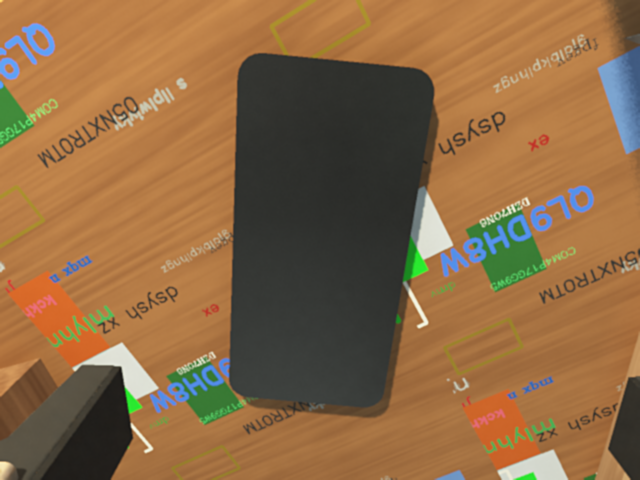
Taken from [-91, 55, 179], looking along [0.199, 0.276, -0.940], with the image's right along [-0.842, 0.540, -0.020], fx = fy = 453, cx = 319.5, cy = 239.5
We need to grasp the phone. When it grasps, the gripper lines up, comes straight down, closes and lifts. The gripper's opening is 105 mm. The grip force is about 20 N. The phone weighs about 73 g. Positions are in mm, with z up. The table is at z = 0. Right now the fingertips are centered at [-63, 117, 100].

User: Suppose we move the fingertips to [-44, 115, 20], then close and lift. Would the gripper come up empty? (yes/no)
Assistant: yes

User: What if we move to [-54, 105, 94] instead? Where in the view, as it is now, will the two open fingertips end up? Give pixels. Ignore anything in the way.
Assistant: [75, 365] and [546, 374]

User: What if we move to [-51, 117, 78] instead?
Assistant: [128, 367] and [526, 375]
